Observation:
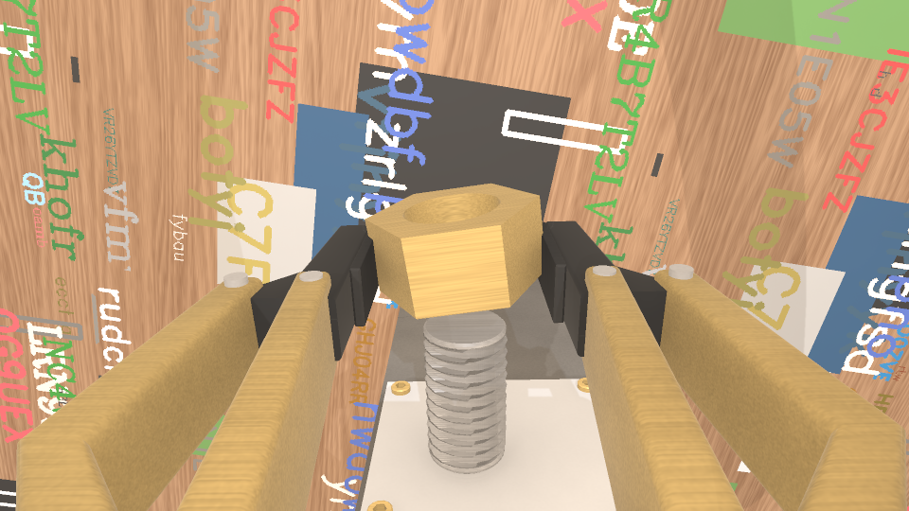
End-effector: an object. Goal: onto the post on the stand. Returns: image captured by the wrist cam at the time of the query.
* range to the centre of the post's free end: 15.6 cm

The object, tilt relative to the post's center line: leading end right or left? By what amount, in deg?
right, 7°

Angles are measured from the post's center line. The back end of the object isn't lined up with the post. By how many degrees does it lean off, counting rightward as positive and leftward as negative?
-7°
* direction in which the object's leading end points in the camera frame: [0.14, 0.92, 0.37]
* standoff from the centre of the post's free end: 14 mm

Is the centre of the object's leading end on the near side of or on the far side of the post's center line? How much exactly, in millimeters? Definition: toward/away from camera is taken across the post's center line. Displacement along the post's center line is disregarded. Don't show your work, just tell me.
near side, 2 mm

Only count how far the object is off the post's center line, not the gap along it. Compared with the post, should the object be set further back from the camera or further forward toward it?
Further back
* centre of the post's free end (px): (464, 324)
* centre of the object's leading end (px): (462, 281)
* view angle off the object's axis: 67°
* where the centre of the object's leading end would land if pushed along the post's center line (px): (463, 328)
